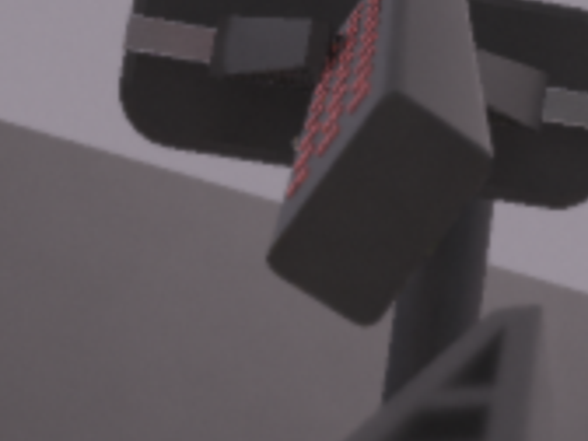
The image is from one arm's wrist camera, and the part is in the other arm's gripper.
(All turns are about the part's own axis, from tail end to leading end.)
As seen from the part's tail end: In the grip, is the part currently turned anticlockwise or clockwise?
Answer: Anticlockwise
